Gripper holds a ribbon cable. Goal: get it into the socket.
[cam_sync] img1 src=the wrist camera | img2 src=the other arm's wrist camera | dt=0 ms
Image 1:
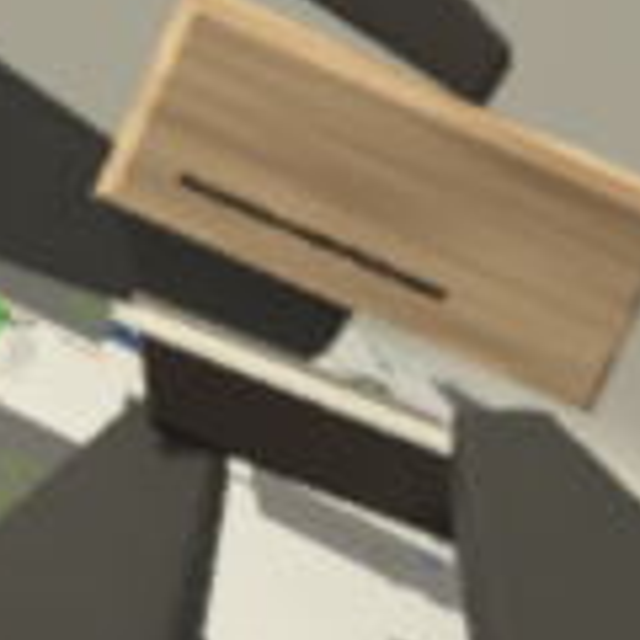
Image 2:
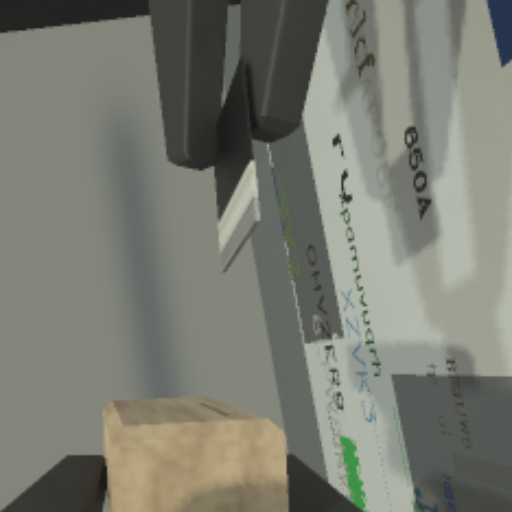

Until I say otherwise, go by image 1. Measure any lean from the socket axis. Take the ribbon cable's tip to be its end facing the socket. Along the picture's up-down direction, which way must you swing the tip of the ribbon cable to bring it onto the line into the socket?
Downward
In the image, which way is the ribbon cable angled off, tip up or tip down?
Tip up
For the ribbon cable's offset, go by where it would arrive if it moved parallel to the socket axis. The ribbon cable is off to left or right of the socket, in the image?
Left
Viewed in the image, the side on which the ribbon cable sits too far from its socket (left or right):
Left
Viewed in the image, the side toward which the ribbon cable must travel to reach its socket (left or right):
Right
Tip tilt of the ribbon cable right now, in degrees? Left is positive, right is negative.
+8°
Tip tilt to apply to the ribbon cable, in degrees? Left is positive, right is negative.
-8°
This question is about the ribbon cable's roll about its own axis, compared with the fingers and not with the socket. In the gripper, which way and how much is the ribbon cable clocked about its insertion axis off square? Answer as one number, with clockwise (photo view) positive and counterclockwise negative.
24°
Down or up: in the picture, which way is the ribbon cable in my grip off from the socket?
down
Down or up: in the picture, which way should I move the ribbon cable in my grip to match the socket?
up
